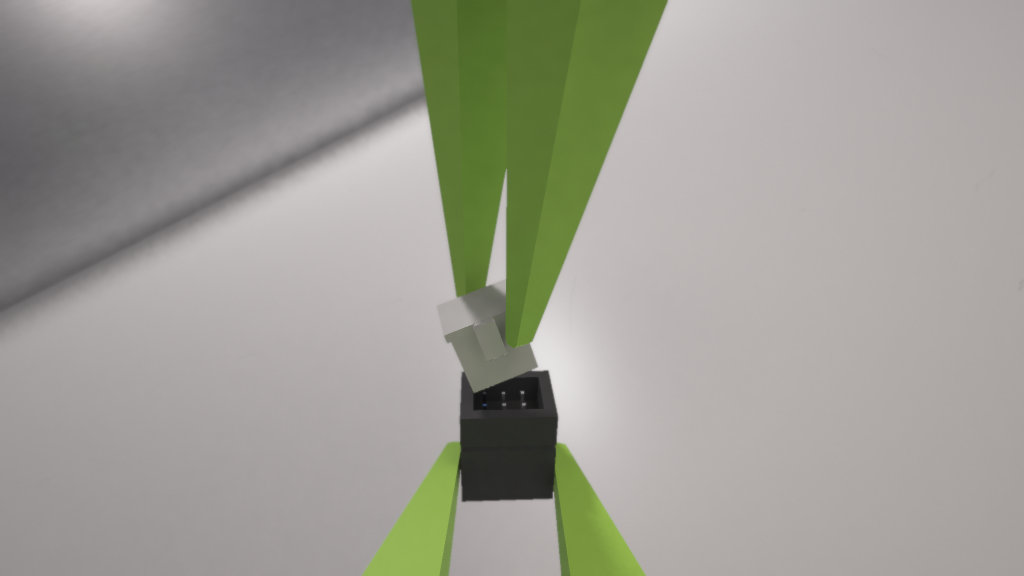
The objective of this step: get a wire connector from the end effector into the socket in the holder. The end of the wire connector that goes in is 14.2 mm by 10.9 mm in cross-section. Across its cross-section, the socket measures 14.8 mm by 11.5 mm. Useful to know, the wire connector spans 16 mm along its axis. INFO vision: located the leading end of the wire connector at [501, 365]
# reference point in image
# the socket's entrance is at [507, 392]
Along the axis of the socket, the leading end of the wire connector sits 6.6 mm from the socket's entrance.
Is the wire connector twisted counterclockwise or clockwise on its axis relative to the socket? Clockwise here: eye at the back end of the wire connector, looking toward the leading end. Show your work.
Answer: Across its leading end, its midline runs from [469, 377] to [532, 353]
Matched to the socket, that would run from [469, 374] to [533, 356]
So it's rolled about 10° counterclockwise
=> counterclockwise

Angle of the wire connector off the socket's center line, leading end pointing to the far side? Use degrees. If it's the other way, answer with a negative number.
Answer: +7

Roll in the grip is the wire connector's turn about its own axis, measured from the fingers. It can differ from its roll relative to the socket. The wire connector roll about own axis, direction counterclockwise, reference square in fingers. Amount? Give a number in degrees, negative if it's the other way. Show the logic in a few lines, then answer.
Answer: Across its leading end, its midline runs from [469, 377] to [532, 353]
Square in the fingers, that would run from [474, 385] to [526, 346]
So it's rolled about 24° clockwise
=> -24

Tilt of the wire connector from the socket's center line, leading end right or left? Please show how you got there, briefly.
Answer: Leading end at [501, 365]
10 mm back along its center line: [486, 329]
If it were straight, that would be at [501, 324]
The difference has a component of 14.9 px left
At about 4.91 px/mm, that's 14.9 / 4.91 = 3.0 mm
Its back end leans asin(3.0 / 10) = 17° that way, so its leading end points right
=> right

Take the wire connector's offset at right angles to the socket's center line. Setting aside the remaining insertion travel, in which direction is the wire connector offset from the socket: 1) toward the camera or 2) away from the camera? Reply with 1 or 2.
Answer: 2
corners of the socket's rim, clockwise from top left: [473, 378], [538, 377], [544, 408], [472, 410]
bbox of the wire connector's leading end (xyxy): [465, 339, 538, 393]
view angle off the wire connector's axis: 52°
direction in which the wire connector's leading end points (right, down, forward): [0.28, 0.81, 0.52]
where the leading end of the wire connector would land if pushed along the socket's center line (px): [500, 391]
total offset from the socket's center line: 1.6 mm
